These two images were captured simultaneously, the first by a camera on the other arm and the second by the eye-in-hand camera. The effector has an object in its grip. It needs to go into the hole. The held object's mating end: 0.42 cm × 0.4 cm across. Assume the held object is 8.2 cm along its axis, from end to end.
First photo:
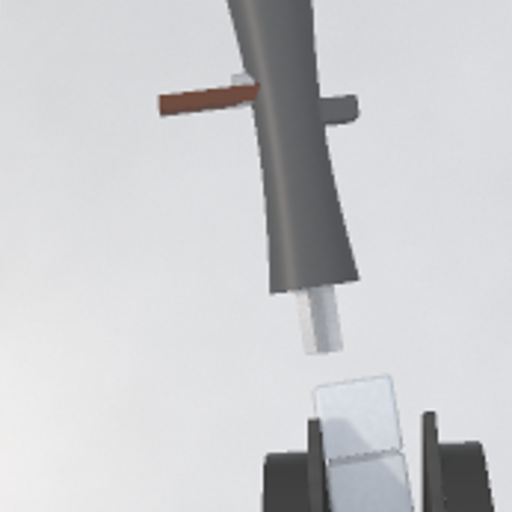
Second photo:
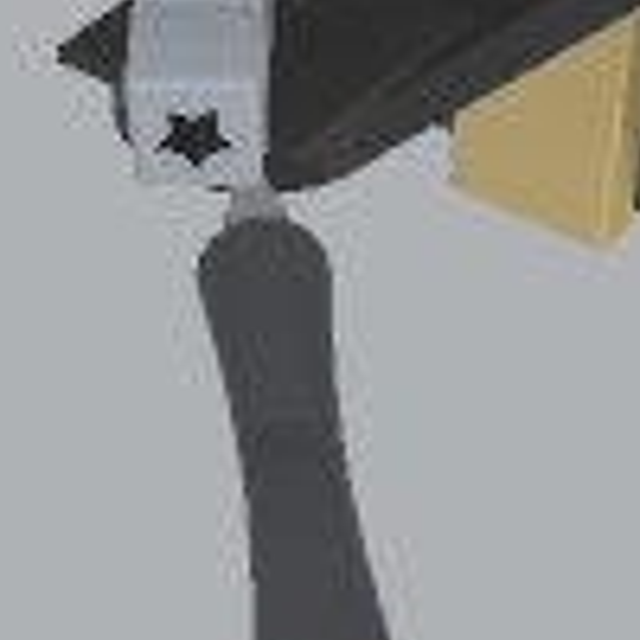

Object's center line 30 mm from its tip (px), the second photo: x=307, y=553
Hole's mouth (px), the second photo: x=194, y=137
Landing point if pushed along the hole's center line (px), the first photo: x=330, y=383
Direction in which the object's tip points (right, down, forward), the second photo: [-0.15, -0.82, 0.56]
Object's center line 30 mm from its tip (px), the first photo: x=280, y=67
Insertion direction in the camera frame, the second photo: [0.00, -0.83, 0.56]
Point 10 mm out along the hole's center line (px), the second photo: x=185, y=245
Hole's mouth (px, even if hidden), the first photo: x=350, y=382
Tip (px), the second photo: x=252, y=201
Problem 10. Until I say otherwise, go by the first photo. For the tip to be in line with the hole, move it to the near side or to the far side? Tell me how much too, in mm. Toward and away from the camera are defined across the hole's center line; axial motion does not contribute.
Far side, 4 mm
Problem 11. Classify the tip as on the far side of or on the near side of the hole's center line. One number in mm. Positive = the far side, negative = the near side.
-4
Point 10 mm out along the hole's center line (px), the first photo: x=335, y=293
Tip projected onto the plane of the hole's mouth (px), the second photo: x=254, y=166
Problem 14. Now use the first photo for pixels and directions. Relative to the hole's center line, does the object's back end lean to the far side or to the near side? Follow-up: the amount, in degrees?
Near side, 9°
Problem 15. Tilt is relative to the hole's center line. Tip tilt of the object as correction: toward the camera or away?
As correction, the tip should be tilted 9° toward the camera.
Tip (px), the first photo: x=325, y=352
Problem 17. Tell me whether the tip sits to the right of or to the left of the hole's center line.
Left
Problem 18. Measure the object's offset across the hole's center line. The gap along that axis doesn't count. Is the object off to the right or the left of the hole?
It's off to the left.
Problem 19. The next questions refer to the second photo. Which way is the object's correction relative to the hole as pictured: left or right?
Left
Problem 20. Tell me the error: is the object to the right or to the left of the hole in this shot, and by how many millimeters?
To the right, 4 millimeters
